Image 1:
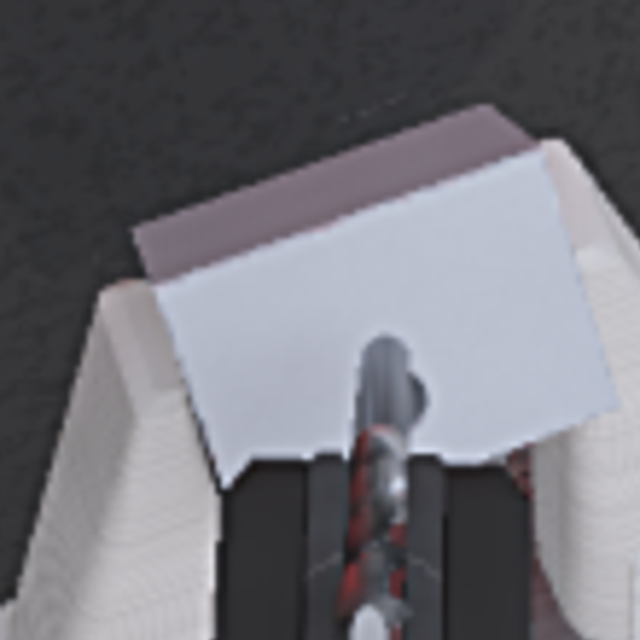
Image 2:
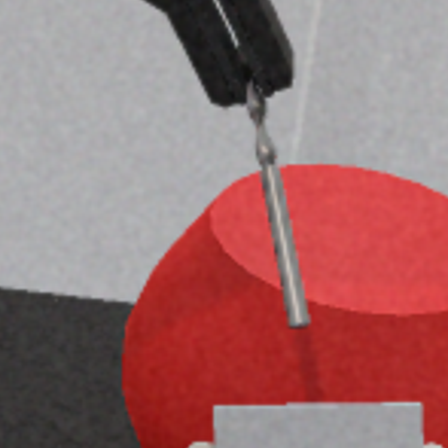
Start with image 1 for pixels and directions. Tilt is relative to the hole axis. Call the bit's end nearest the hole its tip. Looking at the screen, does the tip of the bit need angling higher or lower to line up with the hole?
Higher

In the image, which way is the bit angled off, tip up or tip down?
Tip down

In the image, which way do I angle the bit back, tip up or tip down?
Tip up

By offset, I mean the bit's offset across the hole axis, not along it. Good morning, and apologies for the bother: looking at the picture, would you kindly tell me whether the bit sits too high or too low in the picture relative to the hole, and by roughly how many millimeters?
Too high, by 6.1 mm

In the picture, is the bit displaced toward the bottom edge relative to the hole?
No

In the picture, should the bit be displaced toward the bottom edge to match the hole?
Yes

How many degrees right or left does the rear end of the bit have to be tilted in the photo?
11° right.

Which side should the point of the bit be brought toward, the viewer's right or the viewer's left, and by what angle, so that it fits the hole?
The viewer's left, 11°

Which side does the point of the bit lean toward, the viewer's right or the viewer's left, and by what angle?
The viewer's right, 11°

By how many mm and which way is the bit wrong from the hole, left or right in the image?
2.7 mm left
